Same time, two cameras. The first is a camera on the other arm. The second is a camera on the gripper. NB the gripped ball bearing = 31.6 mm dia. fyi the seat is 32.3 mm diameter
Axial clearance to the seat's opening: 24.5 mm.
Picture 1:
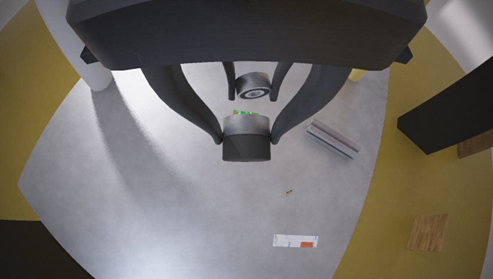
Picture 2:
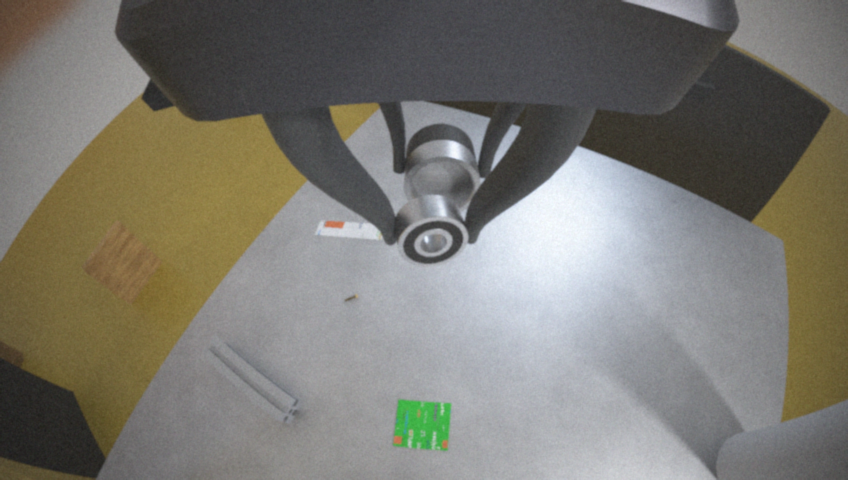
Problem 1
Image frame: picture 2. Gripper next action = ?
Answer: Swing the gripped ball bearing's rear end 10° left, pivoting on its leading end. Shift the gripped ball bearing 8 mm right. Then guide it straight in.
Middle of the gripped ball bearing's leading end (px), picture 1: (254, 94)
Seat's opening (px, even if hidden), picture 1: (246, 120)
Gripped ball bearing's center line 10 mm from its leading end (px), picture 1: (252, 83)
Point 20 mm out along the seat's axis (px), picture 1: (246, 98)
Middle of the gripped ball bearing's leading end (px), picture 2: (428, 221)
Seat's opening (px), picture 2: (442, 188)
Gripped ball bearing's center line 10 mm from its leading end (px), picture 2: (431, 236)
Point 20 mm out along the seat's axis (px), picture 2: (443, 215)
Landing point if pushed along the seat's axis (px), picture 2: (427, 188)
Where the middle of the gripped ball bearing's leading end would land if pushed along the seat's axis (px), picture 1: (255, 120)
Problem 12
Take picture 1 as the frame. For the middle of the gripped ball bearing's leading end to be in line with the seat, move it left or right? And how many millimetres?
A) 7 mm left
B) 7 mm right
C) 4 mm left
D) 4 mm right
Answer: A
